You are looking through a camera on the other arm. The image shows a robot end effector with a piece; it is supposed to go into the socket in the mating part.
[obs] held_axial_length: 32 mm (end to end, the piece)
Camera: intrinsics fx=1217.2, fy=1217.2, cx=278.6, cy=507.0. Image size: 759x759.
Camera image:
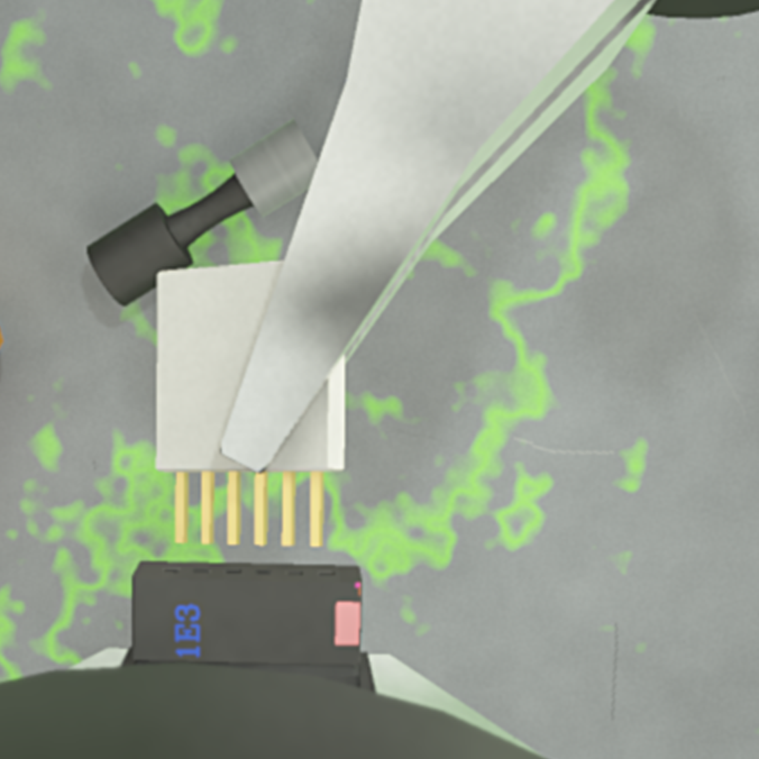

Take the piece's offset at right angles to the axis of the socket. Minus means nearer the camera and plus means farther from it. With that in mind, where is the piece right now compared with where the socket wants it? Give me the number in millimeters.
+4 mm

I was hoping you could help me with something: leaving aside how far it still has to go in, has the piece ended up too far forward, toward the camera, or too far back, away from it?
back

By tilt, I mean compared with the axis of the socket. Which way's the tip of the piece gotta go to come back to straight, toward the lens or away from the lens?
Away
